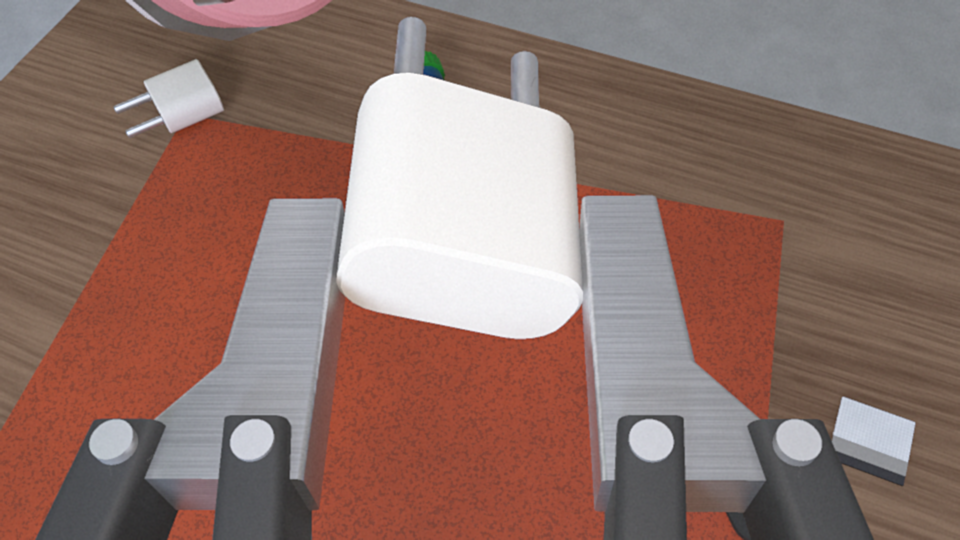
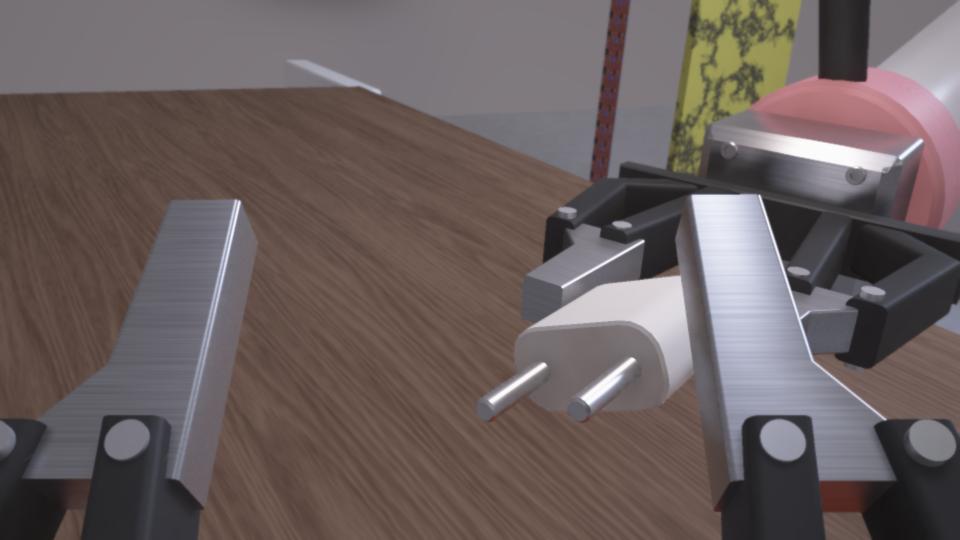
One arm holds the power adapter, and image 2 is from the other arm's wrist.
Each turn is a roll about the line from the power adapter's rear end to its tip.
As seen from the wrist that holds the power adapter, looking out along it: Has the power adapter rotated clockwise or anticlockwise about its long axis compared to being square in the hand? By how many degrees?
22 degrees clockwise
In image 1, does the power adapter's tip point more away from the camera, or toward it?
away
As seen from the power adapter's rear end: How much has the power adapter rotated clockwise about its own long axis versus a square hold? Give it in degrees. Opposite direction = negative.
22
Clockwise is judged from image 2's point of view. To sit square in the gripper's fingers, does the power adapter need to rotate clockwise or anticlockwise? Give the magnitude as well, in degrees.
22 degrees clockwise
